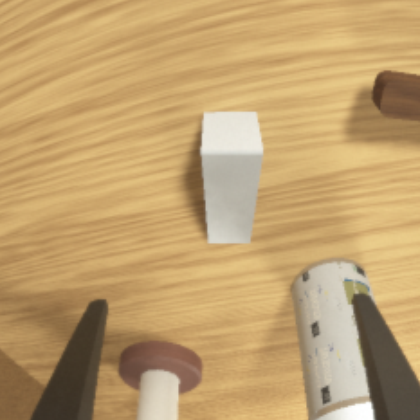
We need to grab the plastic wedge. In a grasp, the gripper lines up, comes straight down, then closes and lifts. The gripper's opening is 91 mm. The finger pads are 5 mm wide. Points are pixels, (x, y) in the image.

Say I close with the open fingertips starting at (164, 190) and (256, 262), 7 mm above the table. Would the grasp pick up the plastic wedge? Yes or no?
No
